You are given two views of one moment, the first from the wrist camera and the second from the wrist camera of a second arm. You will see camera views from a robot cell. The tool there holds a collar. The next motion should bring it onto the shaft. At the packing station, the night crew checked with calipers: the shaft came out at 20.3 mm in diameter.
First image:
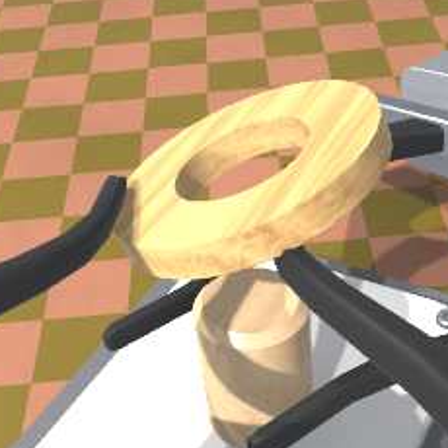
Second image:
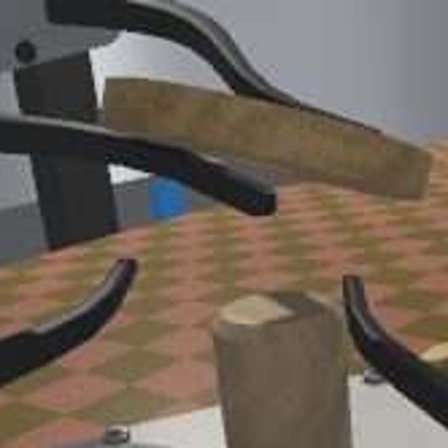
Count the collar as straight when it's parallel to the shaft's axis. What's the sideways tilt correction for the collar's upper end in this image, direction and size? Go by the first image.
Right, 18.8°
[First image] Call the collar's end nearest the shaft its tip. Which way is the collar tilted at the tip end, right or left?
Right
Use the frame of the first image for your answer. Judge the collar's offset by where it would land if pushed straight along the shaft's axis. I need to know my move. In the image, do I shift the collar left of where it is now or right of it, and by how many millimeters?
Left of it, 2 mm
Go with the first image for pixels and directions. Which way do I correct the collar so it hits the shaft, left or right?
left
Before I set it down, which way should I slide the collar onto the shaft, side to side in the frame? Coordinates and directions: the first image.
Left
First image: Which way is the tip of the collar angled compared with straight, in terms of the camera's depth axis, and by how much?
Toward the camera, 8.2°
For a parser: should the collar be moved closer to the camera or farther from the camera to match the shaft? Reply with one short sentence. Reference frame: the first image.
It should be moved closer to the camera.
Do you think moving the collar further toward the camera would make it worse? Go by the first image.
No
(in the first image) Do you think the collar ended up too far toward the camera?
No
